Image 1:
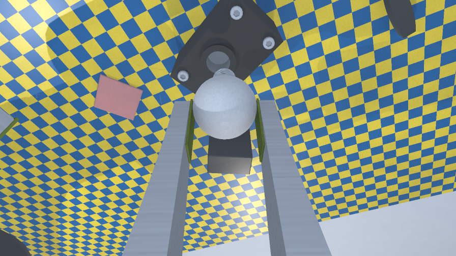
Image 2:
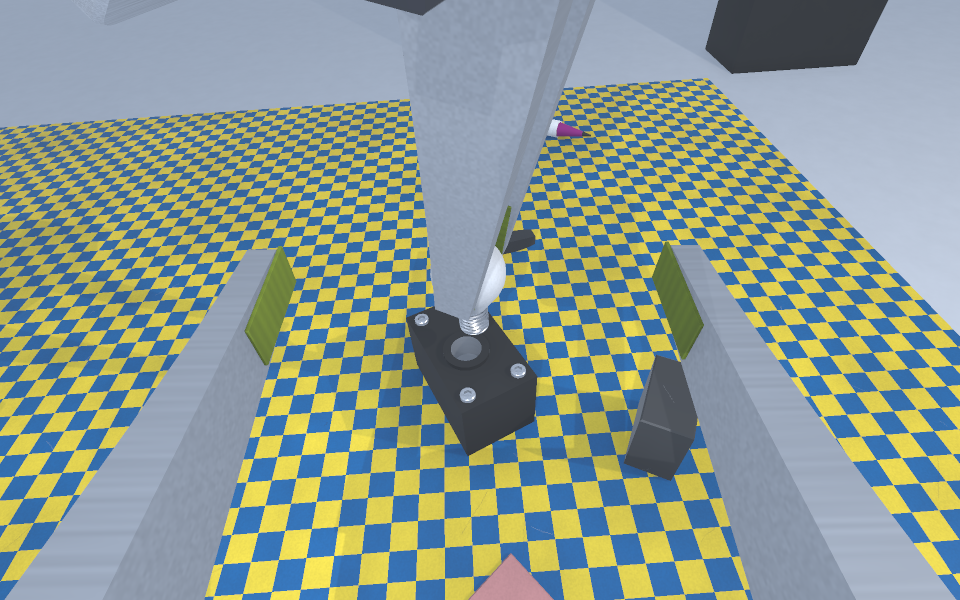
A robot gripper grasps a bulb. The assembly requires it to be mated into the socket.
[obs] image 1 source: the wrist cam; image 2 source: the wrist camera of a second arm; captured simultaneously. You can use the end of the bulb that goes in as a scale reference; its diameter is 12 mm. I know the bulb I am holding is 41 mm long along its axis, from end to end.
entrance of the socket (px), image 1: [218, 62]
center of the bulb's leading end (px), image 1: [224, 78]
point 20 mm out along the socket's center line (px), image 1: [217, 80]
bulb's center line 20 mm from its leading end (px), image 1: [224, 98]
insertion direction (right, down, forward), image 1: [0.00, -0.62, 0.78]
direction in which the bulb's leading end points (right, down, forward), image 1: [-0.02, -0.59, 0.80]
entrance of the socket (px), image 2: [466, 348]
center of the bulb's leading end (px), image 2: [474, 324]
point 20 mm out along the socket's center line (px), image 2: [462, 316]
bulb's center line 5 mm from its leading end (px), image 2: [473, 315]
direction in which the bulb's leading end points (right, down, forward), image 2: [0.07, 0.71, 0.70]
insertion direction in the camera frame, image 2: [0.05, 0.69, 0.72]
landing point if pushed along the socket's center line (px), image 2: [476, 344]
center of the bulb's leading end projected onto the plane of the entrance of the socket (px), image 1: [224, 68]

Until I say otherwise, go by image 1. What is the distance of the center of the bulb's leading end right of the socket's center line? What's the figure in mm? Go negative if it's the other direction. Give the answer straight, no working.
3.5

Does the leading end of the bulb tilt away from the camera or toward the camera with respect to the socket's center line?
away

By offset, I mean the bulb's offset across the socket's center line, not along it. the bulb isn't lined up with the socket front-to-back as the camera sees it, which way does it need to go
forward, toward the camera

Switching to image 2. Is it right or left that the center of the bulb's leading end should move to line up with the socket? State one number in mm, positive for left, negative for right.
4.3

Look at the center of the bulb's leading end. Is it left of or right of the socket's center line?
right
